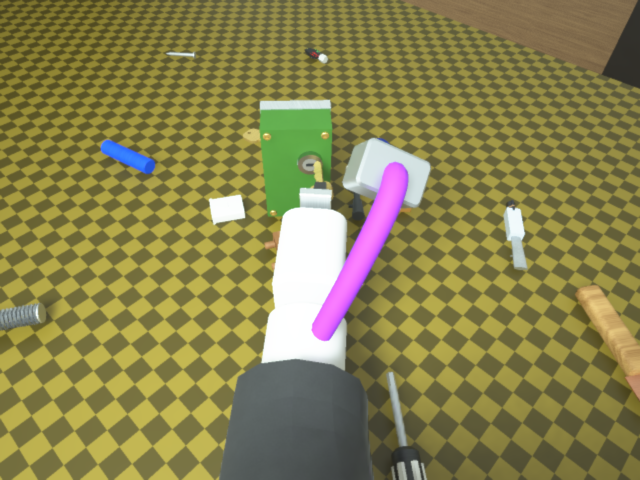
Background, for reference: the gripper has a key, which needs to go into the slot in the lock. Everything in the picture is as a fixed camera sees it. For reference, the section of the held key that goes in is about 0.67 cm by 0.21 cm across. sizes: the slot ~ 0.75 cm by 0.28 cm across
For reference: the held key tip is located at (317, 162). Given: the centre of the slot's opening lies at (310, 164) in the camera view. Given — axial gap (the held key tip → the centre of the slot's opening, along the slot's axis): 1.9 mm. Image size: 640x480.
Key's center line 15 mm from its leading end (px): (318, 175)
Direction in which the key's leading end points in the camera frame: [-0.08, -0.79, 0.61]
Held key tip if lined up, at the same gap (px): (310, 166)
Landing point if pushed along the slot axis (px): (316, 160)
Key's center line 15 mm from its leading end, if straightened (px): (317, 174)
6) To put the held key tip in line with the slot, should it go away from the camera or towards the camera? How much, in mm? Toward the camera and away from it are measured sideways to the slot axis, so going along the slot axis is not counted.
Away, 3.8 mm
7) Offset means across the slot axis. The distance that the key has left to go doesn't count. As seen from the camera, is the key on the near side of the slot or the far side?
near
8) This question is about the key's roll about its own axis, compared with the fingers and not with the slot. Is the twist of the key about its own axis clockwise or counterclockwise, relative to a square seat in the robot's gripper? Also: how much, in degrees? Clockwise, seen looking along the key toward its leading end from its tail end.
Hard to tell from this view: probably between 6° counterclockwise and 43° counterclockwise. A closer look or another angle would help.
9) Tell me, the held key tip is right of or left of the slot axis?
Right
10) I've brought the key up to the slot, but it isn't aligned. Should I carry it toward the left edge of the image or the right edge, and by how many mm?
The left edge, 5.6 mm
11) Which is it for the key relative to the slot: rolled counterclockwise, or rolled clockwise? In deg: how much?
Unclear from this view: somewhere between 1° counterclockwise and 38° counterclockwise. A closer look or another angle would help.
